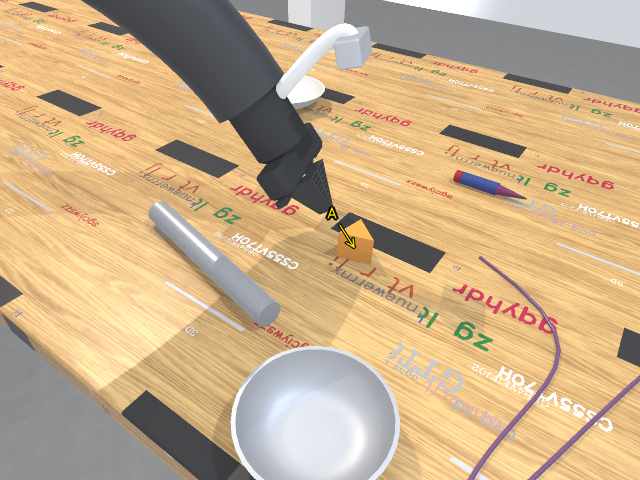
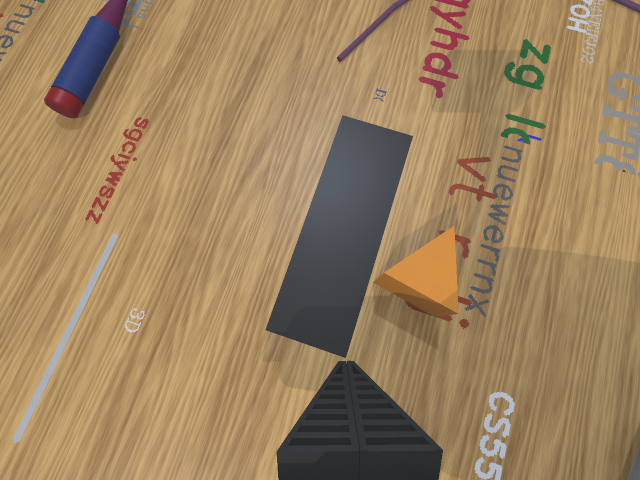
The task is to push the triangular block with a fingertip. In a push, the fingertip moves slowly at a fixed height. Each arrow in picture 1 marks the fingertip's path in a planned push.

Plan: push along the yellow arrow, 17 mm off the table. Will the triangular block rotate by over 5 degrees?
Yes.
